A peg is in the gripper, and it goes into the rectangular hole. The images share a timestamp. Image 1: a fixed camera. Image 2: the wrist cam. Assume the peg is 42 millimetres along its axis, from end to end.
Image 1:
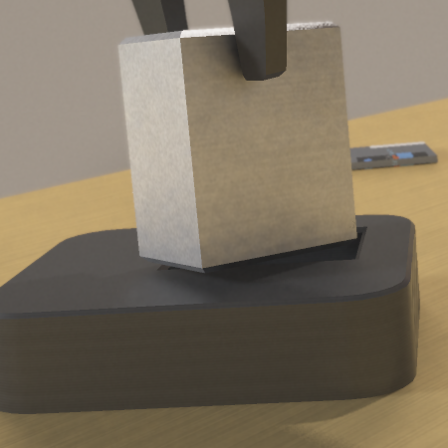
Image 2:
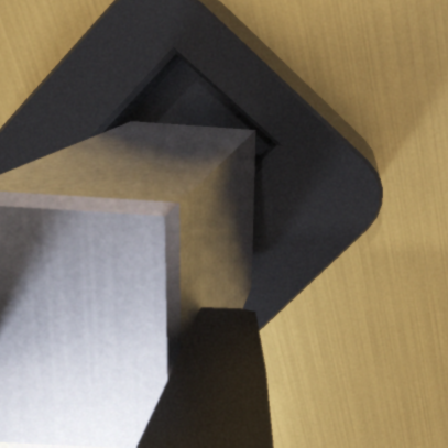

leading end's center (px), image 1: (249, 253)
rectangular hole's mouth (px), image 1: (267, 247)
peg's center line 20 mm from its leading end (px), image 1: (239, 147)
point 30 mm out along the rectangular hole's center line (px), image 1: (253, 94)
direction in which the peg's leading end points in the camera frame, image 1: [0.08, 0.99, 0.13]
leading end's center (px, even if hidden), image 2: (196, 205)
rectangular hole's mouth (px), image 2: (166, 164)
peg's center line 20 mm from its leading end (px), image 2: (153, 250)
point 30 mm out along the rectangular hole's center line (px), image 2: (92, 233)
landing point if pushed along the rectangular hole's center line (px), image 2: (197, 203)
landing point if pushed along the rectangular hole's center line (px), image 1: (249, 259)
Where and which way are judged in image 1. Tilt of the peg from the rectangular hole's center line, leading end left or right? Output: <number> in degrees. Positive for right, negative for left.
0.0
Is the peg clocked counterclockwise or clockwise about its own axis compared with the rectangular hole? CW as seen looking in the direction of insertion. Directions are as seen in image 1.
counterclockwise
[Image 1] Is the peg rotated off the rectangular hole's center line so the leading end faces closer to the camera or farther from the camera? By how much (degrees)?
3.8° closer
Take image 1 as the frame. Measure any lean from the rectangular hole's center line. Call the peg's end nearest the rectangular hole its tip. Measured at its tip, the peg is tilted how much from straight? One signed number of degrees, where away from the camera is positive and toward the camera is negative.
-3.8°
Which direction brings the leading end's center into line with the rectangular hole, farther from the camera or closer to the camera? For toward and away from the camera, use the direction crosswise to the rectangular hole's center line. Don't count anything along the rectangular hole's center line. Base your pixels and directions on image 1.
farther
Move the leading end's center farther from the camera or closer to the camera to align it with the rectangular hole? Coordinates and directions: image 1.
farther
